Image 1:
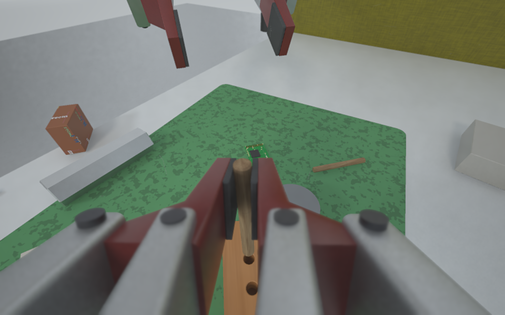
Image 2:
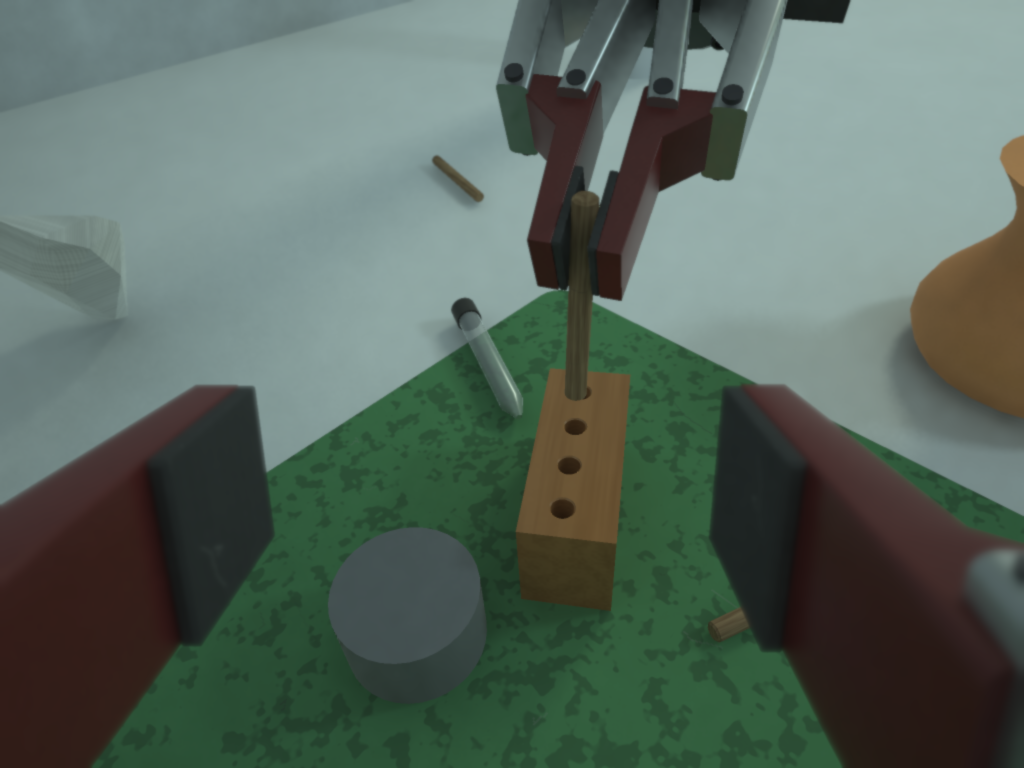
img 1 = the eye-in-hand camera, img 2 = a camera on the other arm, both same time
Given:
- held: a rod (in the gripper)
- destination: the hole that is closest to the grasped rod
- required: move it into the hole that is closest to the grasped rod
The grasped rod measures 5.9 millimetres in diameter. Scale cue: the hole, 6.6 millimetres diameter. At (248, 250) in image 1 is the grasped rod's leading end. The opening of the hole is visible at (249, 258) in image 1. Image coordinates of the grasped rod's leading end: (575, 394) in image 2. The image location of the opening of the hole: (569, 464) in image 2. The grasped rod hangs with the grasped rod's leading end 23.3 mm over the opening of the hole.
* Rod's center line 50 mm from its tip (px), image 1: (243, 184)
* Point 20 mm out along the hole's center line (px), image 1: (249, 243)
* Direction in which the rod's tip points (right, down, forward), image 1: [0.02, 0.74, 0.67]
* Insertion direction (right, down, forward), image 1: [-0.02, 0.72, 0.69]
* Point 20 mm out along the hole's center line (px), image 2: (569, 416)
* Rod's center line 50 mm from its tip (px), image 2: (583, 237)
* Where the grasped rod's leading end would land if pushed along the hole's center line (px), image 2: (574, 451)
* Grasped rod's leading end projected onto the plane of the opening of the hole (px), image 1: (248, 268)
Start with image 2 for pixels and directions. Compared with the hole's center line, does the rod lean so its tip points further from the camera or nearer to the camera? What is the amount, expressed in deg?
Further, 3°
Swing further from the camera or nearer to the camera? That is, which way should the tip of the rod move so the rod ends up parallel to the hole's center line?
Nearer
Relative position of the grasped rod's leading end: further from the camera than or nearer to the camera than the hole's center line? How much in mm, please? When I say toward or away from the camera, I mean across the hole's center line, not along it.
Further, 5.1 mm
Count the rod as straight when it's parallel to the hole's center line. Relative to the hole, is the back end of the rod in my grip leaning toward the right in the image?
Yes
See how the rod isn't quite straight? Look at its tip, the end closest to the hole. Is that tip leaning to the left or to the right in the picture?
Left
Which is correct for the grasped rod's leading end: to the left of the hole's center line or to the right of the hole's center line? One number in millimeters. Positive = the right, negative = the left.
1.6
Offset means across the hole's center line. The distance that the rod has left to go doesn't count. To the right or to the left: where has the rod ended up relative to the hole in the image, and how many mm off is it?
To the right, 1.6 mm
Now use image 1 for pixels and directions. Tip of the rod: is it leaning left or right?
Right.
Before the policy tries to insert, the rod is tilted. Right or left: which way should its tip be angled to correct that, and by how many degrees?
Left, 2 degrees
